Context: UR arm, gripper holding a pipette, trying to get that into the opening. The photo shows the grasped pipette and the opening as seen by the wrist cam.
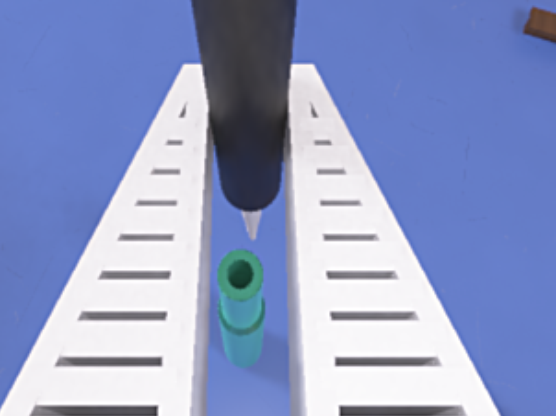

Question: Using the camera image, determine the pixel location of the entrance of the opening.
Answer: (240, 274)
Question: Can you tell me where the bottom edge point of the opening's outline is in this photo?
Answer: (240, 289)
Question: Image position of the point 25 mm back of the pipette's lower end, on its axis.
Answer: (251, 207)
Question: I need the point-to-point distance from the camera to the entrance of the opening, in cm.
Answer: 21.3 cm
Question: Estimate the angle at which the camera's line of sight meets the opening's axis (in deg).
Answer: 12
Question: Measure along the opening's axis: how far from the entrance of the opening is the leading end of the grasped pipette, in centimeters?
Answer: Unclear when looking along the axis: roughly 4.00 to 6.20 cm. A look from the side would settle it.
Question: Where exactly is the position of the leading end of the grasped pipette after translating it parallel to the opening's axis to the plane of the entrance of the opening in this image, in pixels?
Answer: (251, 284)
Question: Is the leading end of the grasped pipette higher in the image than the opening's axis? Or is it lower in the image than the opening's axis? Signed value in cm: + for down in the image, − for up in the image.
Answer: 0.26
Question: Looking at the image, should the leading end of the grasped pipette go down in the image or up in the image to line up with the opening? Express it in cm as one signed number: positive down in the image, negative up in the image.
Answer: -0.26
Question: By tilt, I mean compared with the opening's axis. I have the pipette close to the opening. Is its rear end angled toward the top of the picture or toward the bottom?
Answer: Bottom
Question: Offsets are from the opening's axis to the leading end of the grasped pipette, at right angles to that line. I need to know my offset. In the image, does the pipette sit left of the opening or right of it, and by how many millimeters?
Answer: Right of it, 3.2 mm
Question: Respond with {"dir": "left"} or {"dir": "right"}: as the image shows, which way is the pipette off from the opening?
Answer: {"dir": "right"}
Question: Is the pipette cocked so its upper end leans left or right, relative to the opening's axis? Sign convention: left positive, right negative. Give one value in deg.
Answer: 1
